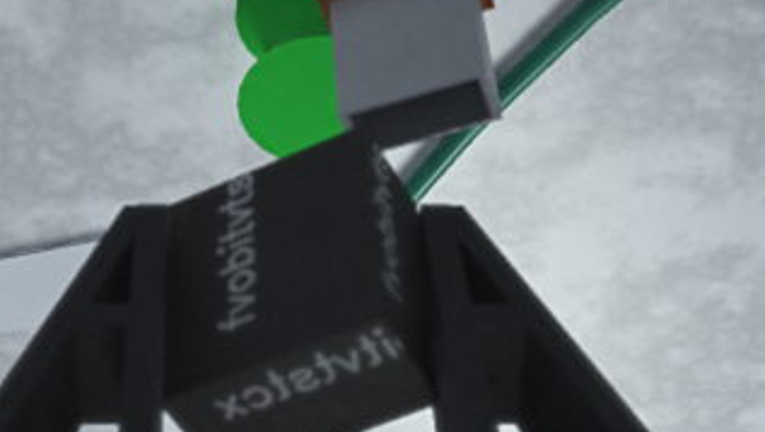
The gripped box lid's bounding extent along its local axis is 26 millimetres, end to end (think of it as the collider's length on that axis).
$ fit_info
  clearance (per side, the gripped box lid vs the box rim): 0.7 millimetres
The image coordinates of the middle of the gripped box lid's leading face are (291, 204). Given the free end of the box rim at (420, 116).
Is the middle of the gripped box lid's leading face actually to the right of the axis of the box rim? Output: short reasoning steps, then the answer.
Leading end at (291, 204), box rim at (420, 116)
Gap along the axis ≈ 16.6 mm
Pushed straight on, it lands at (287, 99)
Its miss has a component of 131.6 px left
Scale that way ≈ 9.38 px/mm
Offset = 131.6 / 9.38 = 14.0 mm
Final answer: No

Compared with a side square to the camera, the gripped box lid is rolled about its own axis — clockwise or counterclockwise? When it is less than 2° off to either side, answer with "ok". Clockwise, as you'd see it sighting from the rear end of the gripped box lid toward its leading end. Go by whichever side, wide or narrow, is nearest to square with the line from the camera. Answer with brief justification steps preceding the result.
Across its leading end, its midline runs from (195, 243) to (390, 163)
Square to the camera, that would run from (181, 208) to (401, 199)
So it's rolled about 26° counterclockwise
Final answer: Counterclockwise

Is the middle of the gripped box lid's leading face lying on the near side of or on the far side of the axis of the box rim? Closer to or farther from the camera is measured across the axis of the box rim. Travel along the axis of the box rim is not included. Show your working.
Leading end at (291, 204), box rim at (420, 116)
Gap along the axis ≈ 16.6 mm
Pushed straight on, it lands at (287, 99)
Its miss has a component of 28.8 px to the near side
Scale that way ≈ 7.26 px/mm
Offset = 28.8 / 7.26 = 4.0 mm
Final answer: Near side

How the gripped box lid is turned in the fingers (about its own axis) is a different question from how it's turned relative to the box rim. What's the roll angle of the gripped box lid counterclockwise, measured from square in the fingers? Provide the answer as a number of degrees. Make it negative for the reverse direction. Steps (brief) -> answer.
Across its leading end, its midline runs from (195, 243) to (390, 163)
Square in the fingers, that would run from (181, 204) to (401, 204)
So it's rolled about 29° counterclockwise
Final answer: 29

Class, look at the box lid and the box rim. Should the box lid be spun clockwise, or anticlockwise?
clockwise

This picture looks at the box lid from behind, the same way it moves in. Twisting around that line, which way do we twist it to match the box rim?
Clockwise.

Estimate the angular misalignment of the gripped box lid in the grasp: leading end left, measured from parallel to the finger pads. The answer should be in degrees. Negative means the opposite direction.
0
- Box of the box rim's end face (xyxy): [338, 72, 503, 159]
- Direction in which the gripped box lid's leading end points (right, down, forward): [0.00, -0.60, 0.80]
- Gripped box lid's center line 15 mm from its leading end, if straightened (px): (296, 312)
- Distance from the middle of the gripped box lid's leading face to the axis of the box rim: 14.6 mm
